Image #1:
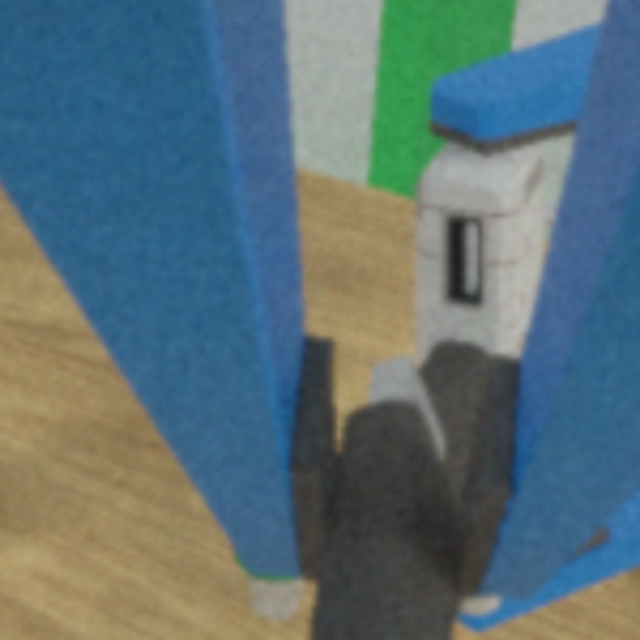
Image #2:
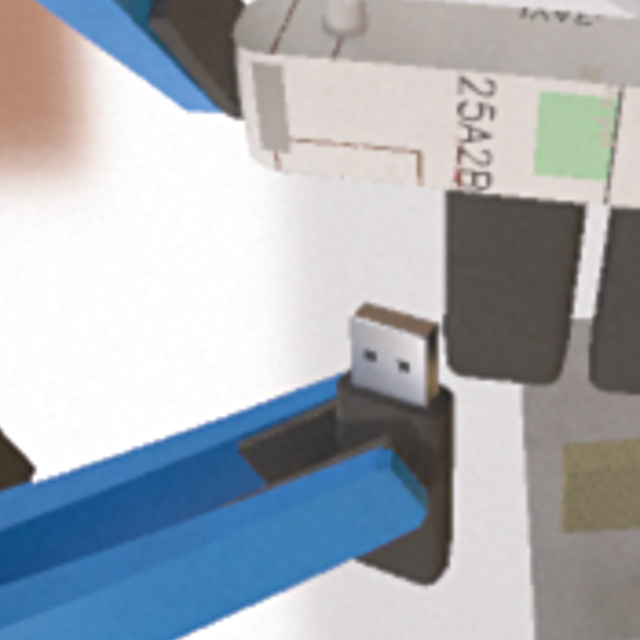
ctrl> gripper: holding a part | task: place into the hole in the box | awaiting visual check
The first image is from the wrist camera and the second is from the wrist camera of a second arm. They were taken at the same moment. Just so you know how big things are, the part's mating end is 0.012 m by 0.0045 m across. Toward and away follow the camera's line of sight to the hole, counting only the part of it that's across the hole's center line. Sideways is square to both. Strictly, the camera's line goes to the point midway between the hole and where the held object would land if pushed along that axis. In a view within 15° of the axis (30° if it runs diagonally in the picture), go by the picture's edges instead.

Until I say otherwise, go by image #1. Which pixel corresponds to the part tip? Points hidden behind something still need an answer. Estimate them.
[409, 402]
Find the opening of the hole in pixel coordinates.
[463, 260]
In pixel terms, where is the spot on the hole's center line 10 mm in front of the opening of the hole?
[442, 294]
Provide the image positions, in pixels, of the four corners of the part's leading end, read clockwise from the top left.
[371, 363], [410, 353], [444, 439], [407, 448]
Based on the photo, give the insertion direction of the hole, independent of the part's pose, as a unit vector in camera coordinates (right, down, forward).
[0.36, -0.62, 0.70]
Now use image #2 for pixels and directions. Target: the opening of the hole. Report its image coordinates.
[352, 153]
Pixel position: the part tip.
[394, 319]
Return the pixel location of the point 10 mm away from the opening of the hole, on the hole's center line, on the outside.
[356, 214]
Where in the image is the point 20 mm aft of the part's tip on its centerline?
[396, 430]
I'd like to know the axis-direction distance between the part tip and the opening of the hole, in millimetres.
27.8 mm
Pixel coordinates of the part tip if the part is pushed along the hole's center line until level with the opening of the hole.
[388, 163]
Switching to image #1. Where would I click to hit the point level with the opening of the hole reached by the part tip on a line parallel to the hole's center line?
[472, 294]
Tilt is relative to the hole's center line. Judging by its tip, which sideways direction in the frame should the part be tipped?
Right
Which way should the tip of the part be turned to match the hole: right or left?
Right
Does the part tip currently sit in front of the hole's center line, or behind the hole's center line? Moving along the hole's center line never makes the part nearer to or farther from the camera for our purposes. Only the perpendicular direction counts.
Behind
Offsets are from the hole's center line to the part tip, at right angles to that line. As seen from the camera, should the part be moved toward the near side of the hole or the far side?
near
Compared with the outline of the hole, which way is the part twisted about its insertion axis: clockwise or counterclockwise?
It's twisted counterclockwise.
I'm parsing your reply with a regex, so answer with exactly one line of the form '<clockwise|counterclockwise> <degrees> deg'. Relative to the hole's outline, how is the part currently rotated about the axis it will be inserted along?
counterclockwise 18 deg
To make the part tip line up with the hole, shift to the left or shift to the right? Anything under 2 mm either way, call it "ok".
Left
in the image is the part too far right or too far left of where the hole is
too far right
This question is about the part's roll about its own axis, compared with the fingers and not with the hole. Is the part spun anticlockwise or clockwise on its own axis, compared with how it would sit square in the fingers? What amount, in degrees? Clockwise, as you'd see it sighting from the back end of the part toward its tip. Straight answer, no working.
Anticlockwise, 24°
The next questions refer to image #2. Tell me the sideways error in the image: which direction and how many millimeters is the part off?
Right, 4.3 mm
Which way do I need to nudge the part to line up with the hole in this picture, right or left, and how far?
Left, 4.3 mm
